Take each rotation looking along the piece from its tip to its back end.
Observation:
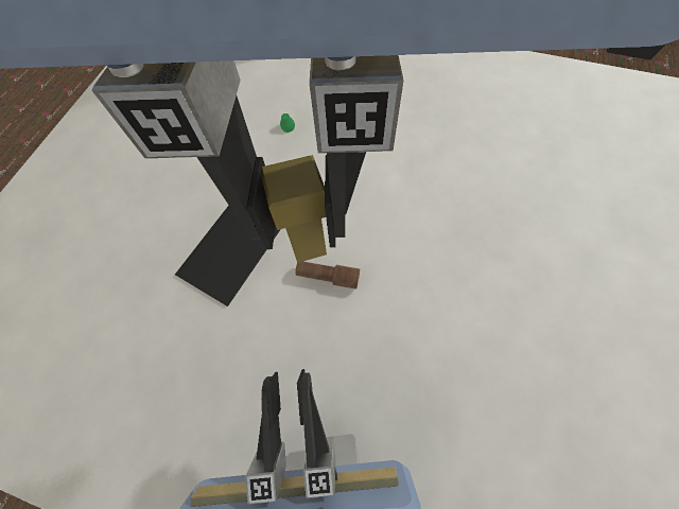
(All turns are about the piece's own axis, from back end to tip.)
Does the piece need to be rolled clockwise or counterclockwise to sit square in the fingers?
counterclockwise

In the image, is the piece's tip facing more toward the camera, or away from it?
away
